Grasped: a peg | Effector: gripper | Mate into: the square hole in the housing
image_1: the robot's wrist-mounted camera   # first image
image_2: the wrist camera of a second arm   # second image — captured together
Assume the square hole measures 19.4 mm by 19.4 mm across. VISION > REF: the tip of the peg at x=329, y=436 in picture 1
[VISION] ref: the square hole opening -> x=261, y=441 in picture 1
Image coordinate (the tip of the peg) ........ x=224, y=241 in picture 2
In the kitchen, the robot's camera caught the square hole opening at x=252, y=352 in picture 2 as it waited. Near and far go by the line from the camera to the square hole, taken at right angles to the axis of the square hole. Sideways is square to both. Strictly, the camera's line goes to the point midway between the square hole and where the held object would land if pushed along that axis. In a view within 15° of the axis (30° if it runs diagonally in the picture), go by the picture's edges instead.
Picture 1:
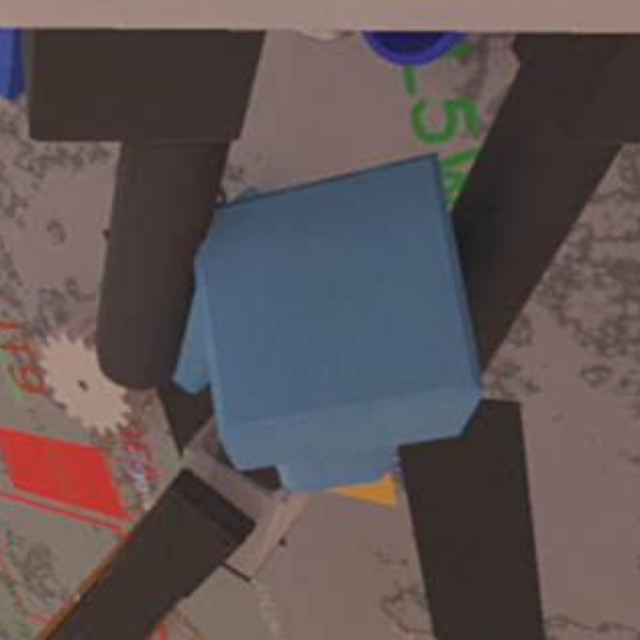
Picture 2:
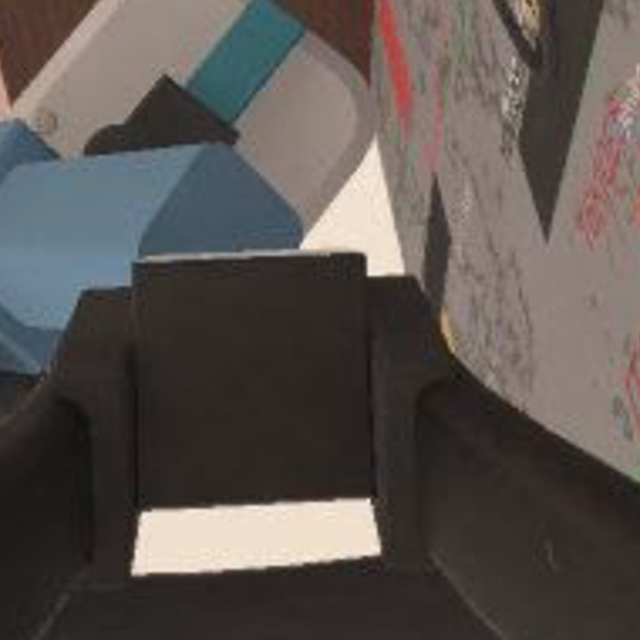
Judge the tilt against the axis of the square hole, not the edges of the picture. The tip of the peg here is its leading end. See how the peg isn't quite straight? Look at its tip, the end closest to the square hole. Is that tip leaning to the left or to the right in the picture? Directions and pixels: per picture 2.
Right
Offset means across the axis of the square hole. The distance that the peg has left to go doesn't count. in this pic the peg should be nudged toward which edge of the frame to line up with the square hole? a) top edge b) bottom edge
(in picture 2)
b
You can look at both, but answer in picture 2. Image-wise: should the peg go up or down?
Down
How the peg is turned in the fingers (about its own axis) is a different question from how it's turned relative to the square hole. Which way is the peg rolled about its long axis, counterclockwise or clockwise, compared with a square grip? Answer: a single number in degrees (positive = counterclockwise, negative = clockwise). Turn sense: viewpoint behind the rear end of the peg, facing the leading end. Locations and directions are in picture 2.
5
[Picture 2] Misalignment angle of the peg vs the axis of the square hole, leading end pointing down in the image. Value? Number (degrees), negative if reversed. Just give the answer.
-1
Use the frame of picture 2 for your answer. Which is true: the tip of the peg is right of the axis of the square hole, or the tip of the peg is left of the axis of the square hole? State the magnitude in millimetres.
left, 4 mm
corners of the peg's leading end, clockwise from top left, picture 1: x=267, y=395, x=376, y=375, x=394, y=479, x=283, y=496
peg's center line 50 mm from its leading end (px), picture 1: x=327, y=360
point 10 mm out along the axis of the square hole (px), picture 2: x=251, y=345
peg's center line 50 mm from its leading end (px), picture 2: x=38, y=244
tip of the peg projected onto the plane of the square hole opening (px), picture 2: x=222, y=242
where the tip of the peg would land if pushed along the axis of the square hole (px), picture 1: x=308, y=481
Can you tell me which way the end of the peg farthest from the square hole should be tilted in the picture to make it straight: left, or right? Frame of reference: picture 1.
Right
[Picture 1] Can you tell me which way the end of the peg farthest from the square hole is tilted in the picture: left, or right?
Left
